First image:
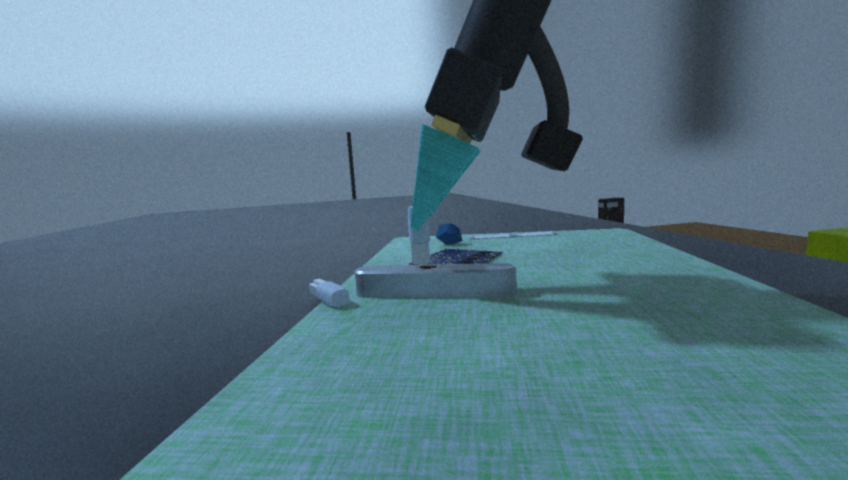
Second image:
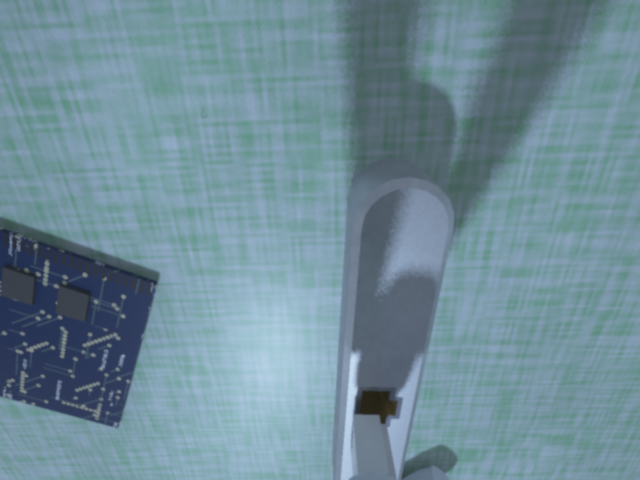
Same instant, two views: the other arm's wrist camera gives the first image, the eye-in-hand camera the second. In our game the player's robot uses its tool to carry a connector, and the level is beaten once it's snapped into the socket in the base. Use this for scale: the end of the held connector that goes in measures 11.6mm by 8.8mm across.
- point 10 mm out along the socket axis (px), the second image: (379, 444)
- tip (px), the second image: (364, 429)
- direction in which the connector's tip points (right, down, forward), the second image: [0.01, -0.44, 0.90]
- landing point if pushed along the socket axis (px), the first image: (421, 266)
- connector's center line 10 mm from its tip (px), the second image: (368, 468)
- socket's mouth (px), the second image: (374, 407)
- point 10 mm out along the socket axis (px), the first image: (427, 252)
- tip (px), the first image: (421, 262)
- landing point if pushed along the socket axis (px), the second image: (363, 420)

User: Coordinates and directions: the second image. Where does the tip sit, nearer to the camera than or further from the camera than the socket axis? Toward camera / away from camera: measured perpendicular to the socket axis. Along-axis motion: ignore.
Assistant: further

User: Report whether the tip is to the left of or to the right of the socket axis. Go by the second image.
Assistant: left

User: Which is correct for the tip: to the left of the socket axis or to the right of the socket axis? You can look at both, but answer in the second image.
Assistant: left

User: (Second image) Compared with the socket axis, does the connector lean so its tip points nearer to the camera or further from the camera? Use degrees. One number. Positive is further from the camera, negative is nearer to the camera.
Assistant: 0

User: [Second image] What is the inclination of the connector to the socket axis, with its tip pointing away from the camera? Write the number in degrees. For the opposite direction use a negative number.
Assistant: 0
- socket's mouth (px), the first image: (428, 266)
